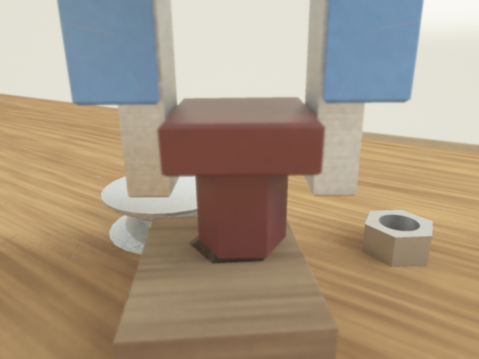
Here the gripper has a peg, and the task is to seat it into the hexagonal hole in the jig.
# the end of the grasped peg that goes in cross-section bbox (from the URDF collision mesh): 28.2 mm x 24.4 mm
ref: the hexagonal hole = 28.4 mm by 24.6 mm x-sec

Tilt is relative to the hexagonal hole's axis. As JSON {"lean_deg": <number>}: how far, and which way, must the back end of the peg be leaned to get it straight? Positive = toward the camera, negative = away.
{"lean_deg": -2.3}
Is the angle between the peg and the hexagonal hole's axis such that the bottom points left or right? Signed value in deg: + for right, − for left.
0.2
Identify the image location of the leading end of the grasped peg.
(242, 239)
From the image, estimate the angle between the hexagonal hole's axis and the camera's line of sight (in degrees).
61.6°
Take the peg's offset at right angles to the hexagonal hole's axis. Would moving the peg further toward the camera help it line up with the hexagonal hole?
No
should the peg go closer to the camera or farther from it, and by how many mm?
farther from the camera, 1.8 mm
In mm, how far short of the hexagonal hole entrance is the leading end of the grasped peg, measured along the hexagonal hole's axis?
1.7 mm
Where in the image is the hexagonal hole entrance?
(234, 241)
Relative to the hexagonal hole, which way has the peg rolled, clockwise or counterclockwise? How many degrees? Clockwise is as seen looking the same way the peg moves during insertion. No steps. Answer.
clockwise, 4.7°
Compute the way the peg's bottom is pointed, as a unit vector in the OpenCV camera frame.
[0.01, 0.93, 0.36]
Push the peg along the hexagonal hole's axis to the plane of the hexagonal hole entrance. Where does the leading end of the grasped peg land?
(242, 243)
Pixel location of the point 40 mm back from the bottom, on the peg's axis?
(241, 116)
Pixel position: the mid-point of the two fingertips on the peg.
(241, 184)
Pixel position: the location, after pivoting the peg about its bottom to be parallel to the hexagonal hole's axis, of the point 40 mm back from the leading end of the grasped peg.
(241, 115)
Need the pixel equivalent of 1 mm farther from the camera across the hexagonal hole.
1.5
